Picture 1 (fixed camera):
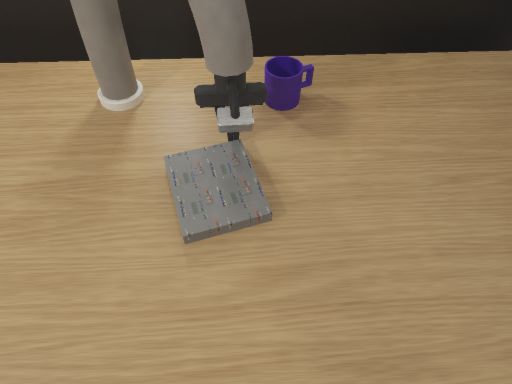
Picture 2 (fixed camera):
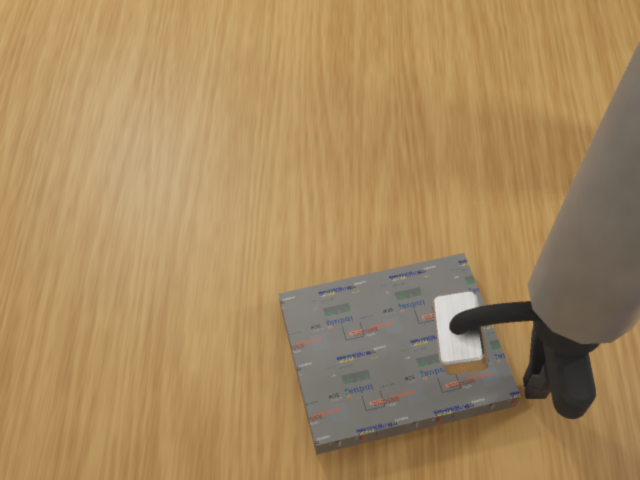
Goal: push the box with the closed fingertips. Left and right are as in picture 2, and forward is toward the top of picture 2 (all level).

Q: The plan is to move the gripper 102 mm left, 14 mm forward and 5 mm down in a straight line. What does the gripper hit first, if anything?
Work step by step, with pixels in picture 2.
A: Path of the gripper's tip: [534, 387] to [409, 375]
Height above the table: 8 mm to 4 mm
After 9 mm, a finger hits the box at [518, 390].
Answer: The box
